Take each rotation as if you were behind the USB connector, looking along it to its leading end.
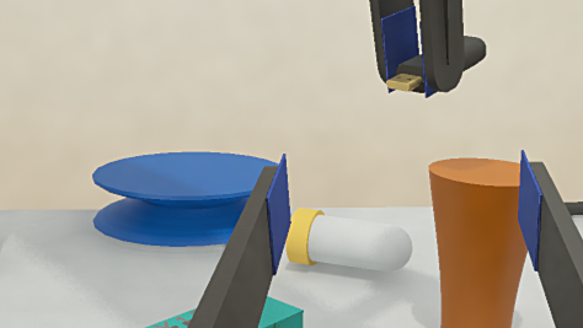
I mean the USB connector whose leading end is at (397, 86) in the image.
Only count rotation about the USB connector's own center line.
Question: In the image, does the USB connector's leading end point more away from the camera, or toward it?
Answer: toward
